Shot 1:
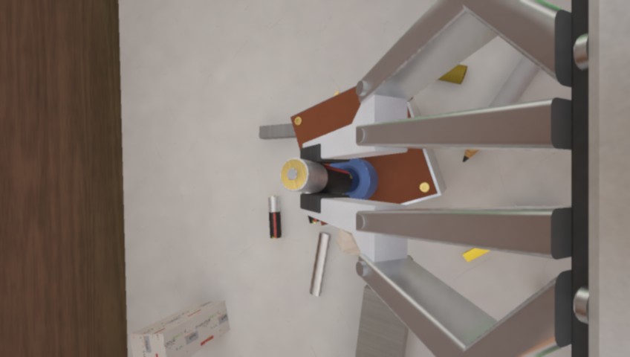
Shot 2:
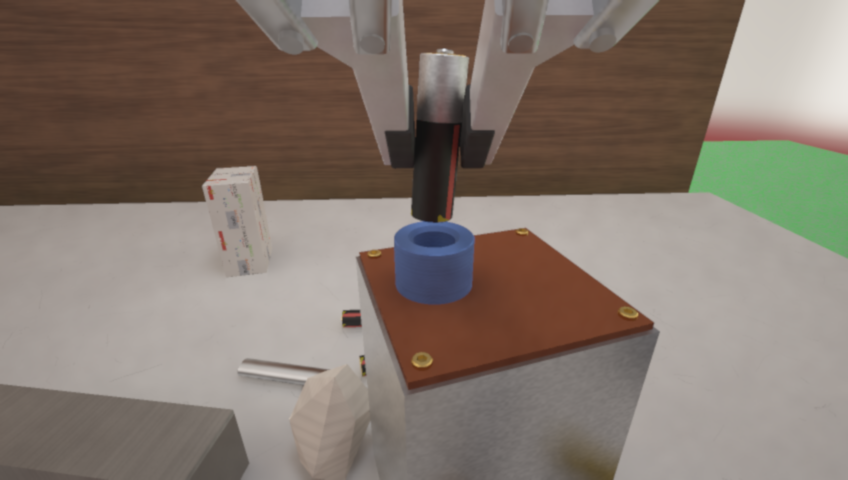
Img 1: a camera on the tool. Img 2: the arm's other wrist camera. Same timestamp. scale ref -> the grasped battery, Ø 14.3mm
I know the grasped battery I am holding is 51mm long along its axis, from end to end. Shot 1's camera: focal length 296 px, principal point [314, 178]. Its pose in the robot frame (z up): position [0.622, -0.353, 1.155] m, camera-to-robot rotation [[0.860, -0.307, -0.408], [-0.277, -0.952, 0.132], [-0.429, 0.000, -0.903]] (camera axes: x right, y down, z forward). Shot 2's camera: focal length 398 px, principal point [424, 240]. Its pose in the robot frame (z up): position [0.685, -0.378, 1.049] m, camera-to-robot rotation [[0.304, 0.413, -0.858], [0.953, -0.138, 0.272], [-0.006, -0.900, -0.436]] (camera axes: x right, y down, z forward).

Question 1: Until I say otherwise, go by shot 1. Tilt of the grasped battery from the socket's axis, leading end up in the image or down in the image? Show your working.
Leading end at [341, 181]
50 mm back along its center line: [293, 174]
If it were straight, that would be at [298, 183]
The difference has a component of 9.1 px up in the image
At about 2.4 px/mm, that's 9.1 / 2.4 = 3.8 mm
Its tail end leans asin(3.8 / 50) = 4° that way, so its leading end points down in the image
=> Down
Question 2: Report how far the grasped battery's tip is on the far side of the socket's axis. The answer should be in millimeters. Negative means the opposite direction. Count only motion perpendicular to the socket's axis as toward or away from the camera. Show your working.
Shot 1: leading end at [341, 181], socket at [346, 180]
Shot 2: leading end at [431, 216], socket at [434, 235]
Let g be the gap along the axis, d the offset away from shot 1's camera, and s the offset downward in shot 1
s ≈ 0.9 mm
In shot 1 it looks 3.2 mm out along the axis: 0.33 g + 0.94 d - 0.01 s = 3.2
In shot 2 it looks 6.7 mm out along the axis: 0.9 g + 0.43 d - 0.02 s = 6.7
Solving: g = 7.0 mm, d = 1.0 mm
=> +1.0
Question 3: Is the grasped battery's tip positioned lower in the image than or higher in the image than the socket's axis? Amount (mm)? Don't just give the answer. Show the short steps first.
Leading end at [341, 181], socket at [346, 180]
Gap along the axis ≈ 7.0 mm
Pushed straight in, it lands at [345, 181]
Its miss has a component of 1.5 px down in the image
Scale that way ≈ 1.7 px/mm
Offset = 1.5 / 1.7 = 0.9 mm
=> Lower, 0.9 mm
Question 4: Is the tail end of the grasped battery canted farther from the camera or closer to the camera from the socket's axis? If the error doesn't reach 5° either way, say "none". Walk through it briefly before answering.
Leading end at [341, 181]
50 mm back along its center line: [293, 174]
If it were straight, that would be at [298, 183]
The difference has a component of 5.6 px farther from the camera
At about 2.1 px/mm, that's 5.6 / 2.1 = 2.7 mm
Its tail end leans asin(2.7 / 50) = 3° that way, so its leading end points closer to the camera
=> none
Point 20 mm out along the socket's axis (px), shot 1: [333, 180]
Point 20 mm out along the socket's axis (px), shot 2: [434, 180]
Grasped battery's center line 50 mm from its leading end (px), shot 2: [444, 54]
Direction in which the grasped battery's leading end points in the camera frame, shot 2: [-0.07, 0.92, 0.38]
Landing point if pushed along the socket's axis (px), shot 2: [431, 234]
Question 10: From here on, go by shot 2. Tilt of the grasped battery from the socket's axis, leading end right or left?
Left
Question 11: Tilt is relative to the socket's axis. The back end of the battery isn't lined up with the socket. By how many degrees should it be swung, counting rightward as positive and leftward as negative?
-4°
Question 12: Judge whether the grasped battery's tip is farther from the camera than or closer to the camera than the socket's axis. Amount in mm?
Farther, 0.8 mm
